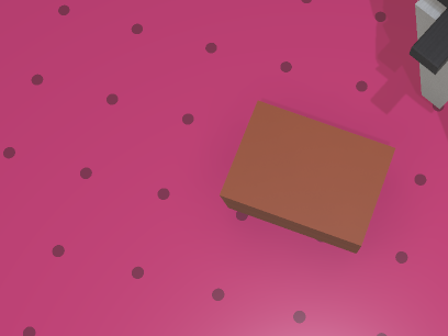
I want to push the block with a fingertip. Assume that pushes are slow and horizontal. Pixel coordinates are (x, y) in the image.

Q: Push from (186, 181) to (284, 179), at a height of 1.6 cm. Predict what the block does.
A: It slides along with almost no turn.
